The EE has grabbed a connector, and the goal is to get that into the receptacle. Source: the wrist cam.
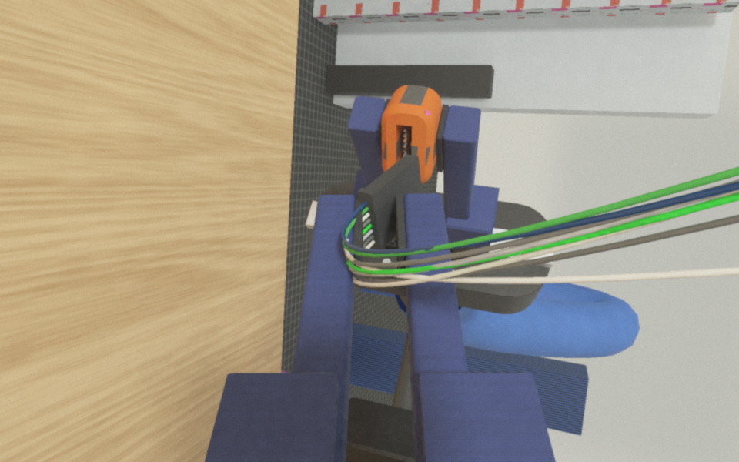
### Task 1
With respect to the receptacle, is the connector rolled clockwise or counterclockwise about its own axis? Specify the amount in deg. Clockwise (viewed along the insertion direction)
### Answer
9 degrees counterclockwise

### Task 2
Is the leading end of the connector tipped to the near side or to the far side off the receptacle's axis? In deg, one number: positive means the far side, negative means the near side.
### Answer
-6

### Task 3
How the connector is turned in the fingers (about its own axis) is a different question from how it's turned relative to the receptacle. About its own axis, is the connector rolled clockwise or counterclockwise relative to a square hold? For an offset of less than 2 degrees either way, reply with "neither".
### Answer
Counterclockwise

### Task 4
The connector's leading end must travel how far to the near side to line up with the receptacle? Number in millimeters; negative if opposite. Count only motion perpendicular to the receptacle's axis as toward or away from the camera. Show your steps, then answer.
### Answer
Leading end at (415, 181), receptacle at (403, 151)
Gap along the axis ≈ 13.0 mm
Pushed straight in, it lands at (423, 159)
Its miss has a component of 0.4 px to the far side
Scale that way ≈ 2.49 px/mm
Offset = 0.4 / 2.49 = 0.2 mm
Final answer: 0.2

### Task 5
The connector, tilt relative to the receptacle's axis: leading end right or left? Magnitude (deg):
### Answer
20 degrees right

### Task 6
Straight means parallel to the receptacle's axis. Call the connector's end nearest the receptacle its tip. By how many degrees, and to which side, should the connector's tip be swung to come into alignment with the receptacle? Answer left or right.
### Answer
20 degrees, left

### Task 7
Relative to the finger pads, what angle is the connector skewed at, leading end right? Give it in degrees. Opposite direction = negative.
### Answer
35

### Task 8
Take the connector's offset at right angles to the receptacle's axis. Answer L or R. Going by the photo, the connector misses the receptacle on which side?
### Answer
R

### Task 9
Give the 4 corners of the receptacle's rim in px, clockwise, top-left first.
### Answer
(396, 124), (412, 126), (410, 176), (395, 174)

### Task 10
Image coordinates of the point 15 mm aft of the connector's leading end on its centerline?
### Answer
(389, 205)

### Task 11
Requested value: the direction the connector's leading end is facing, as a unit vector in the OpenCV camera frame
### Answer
[0.59, -0.54, 0.60]

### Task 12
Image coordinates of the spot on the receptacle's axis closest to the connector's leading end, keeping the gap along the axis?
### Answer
(394, 172)
